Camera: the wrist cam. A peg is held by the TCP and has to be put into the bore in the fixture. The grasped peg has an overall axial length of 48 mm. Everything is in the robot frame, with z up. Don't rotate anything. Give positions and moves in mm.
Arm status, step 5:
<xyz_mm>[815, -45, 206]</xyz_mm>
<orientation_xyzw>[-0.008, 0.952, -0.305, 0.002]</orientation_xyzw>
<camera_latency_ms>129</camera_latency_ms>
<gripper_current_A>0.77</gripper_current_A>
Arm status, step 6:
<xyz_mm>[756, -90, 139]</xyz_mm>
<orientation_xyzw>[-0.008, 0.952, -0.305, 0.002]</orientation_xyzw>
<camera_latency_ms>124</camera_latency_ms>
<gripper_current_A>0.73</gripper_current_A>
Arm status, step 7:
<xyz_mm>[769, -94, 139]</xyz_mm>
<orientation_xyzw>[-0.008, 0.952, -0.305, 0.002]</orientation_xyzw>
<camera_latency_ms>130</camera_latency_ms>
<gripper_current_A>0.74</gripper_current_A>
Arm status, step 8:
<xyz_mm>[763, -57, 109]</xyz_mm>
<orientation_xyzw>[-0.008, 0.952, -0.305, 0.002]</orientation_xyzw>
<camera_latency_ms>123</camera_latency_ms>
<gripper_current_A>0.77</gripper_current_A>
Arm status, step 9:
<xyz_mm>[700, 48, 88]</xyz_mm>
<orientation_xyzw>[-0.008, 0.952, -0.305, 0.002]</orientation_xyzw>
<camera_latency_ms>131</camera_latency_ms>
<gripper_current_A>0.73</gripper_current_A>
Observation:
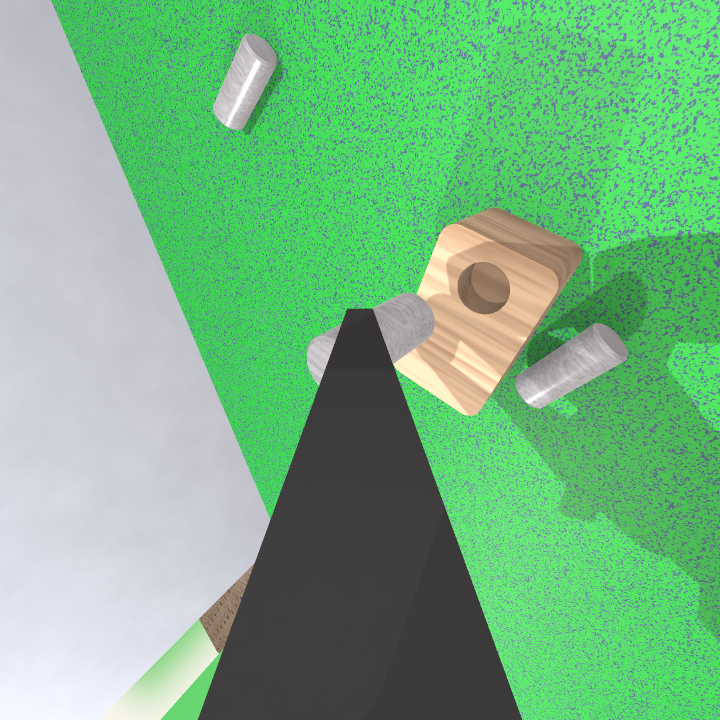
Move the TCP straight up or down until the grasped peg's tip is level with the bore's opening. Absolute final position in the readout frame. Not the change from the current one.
[700, 48, 58]
